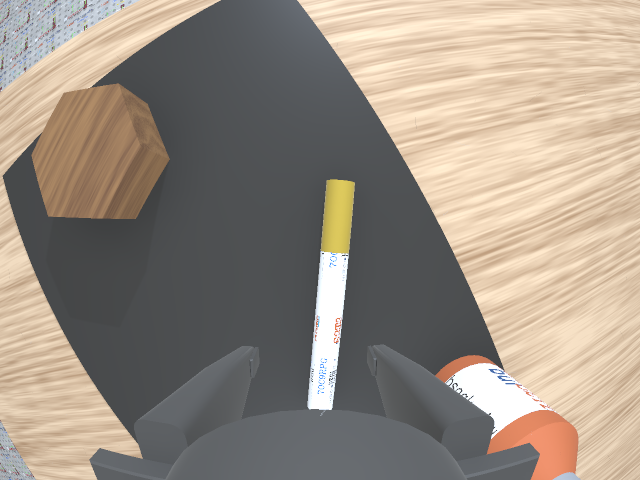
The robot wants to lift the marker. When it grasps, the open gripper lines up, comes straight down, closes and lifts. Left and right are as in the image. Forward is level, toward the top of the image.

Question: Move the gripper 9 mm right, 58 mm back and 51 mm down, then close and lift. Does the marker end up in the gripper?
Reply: Yes

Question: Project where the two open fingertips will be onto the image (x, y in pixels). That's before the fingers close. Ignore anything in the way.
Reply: [289, 405] and [364, 403]

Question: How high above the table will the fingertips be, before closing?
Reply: 7 mm

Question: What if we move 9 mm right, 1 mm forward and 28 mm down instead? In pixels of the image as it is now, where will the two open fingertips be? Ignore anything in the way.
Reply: [284, 332] and [375, 331]
